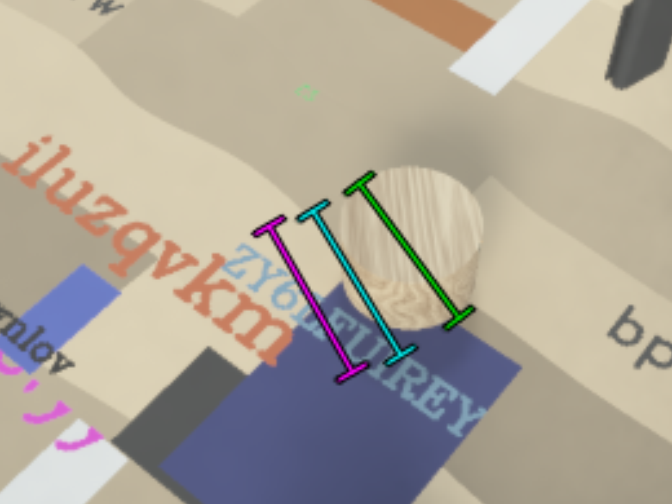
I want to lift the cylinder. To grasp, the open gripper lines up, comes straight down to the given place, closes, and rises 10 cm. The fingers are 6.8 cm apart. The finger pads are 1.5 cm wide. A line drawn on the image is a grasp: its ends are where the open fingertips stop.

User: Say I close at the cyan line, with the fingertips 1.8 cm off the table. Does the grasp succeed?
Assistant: No
